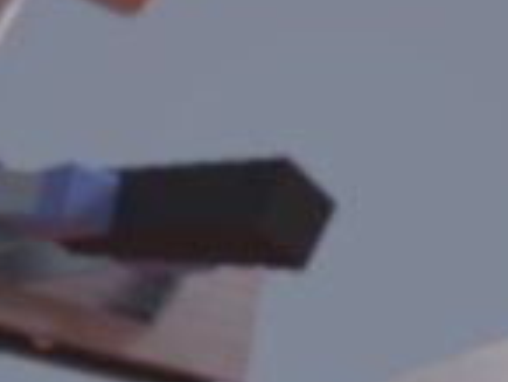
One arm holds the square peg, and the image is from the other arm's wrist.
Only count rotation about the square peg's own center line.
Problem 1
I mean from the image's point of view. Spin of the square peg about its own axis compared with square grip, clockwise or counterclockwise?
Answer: clockwise
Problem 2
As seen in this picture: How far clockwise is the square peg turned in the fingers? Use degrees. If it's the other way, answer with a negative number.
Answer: 17
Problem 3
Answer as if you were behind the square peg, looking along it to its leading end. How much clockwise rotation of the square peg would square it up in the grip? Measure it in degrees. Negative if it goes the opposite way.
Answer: 17
